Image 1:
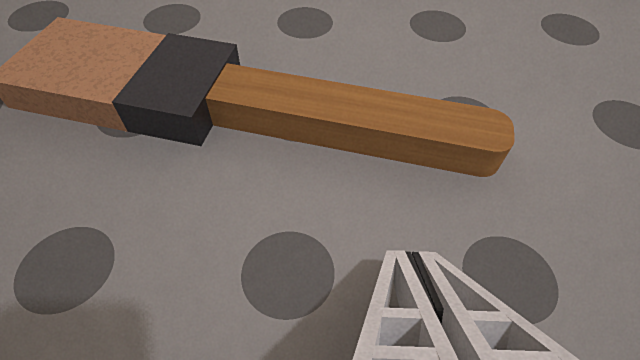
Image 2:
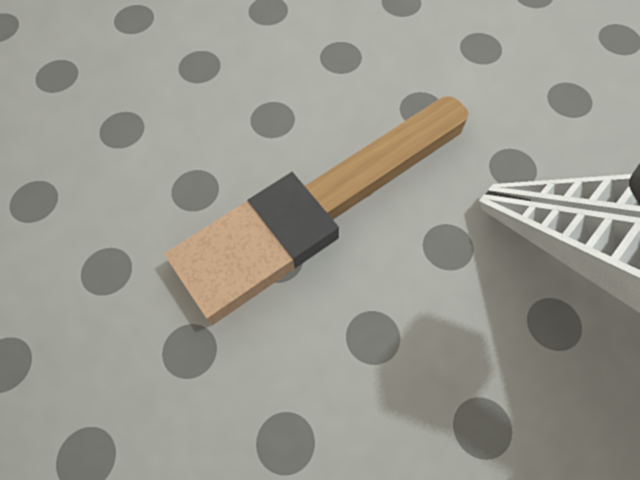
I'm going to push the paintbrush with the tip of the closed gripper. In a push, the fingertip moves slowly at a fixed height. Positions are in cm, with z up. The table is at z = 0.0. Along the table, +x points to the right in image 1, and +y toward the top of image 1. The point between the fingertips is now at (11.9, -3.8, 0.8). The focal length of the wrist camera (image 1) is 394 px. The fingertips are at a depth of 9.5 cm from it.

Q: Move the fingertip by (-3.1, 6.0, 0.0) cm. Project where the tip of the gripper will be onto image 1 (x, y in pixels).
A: (292, 94)

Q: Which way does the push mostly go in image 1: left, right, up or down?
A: up

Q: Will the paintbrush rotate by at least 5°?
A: Yes.
